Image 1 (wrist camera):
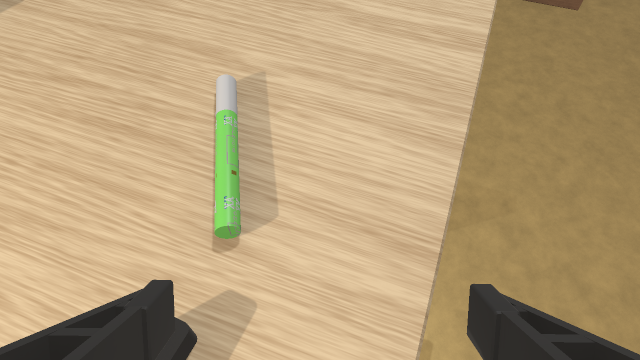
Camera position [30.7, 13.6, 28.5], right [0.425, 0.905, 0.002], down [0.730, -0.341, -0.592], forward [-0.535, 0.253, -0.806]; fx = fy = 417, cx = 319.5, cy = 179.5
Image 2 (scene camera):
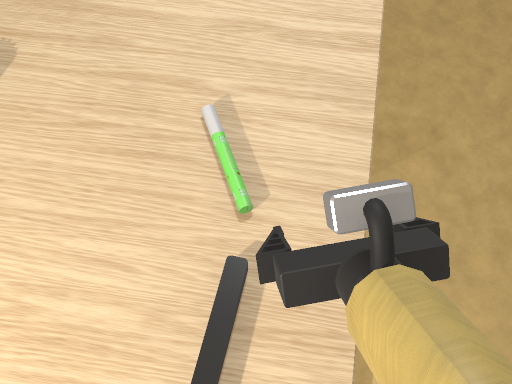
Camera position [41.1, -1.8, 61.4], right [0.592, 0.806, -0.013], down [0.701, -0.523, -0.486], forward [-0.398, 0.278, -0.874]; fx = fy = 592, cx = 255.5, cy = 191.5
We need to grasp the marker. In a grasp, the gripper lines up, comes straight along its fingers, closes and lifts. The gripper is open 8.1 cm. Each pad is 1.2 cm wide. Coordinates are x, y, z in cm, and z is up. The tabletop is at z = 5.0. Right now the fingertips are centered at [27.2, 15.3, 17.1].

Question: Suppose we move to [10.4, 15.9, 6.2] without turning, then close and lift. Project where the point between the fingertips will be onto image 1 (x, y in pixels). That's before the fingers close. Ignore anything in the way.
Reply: [226, 146]

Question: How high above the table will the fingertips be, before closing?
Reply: 1.2 cm

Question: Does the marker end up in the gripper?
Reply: Yes.

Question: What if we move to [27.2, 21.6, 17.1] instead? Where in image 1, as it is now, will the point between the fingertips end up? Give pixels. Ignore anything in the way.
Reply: [502, 223]

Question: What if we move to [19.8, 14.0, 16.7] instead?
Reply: [204, 147]
